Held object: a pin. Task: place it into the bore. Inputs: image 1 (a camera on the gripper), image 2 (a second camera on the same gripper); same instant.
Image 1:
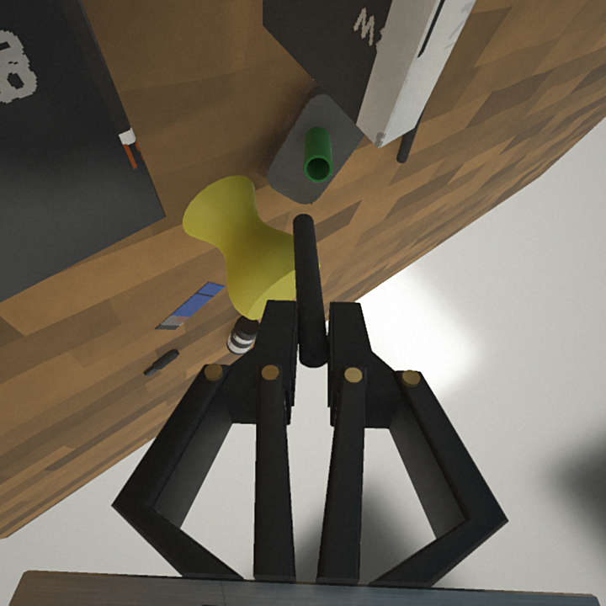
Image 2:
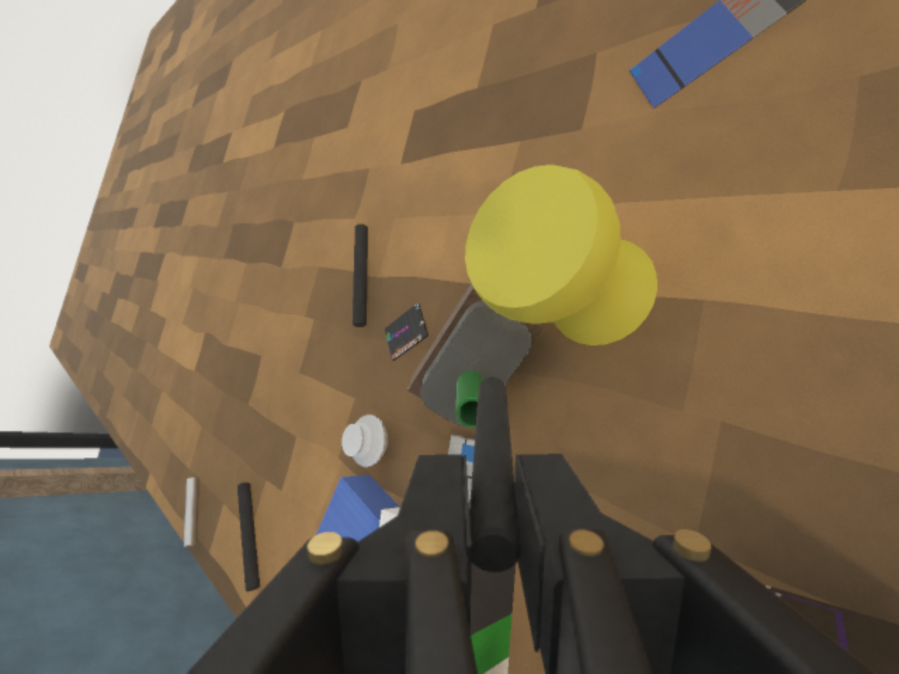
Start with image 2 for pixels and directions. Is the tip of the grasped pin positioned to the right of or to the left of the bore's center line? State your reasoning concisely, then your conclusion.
Tip at (492,389), bore at (472,413)
Gap along the axis ≈ 17.2 mm
Pushed straight in, it lands at (489,372)
Its miss has a component of 21.2 px to the right
Scale that way ≈ 2.52 px/mm
Offset = 21.2 / 2.52 = 8.4 mm
Answer: right
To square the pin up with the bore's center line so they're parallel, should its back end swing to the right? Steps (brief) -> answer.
Tip at (492,389)
50 mm back along its center line: (492,467)
If it were straight, that would be at (506,465)
The difference has a component of 13.6 px to the left
At about 4.15 px/mm, that's 13.6 / 4.15 = 3.3 mm
Its back end leans asin(3.3 / 50) = 4° that way, so its tip points to the right
Answer: yes
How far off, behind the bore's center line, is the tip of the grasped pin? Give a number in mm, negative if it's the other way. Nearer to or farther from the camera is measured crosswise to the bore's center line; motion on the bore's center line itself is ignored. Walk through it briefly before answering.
Image 2: tip at (492,389), bore at (472,413)
Image 1: tip at (303,221), bore at (318,169)
Let g be the gap along the axis, d the offset away from image 2's camera, and s the offset to the right in image 2
s ≈ 8.4 mm
In image 2 it looks -8.0 mm out along the axis: 0.42 g + 0.91 d - 0.05 s = -8.0
In image 1 it looks 22.6 mm out along the axis: 0.44 g - 0.9 d + 0.06 s = 22.6
Solving: g = 17.1 mm, d = -16.2 mm
Answer: -16.2
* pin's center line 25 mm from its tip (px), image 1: (305,255)
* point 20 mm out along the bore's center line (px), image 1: (318,191)
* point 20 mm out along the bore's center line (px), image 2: (473,436)
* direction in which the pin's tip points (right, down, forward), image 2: [0.08, -0.25, 0.97]
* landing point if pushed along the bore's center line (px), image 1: (303,202)
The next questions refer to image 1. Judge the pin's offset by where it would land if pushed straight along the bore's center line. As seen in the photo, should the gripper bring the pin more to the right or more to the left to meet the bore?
It should bring it more to the right.
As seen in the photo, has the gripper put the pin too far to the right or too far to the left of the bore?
It has put it too far to the left.
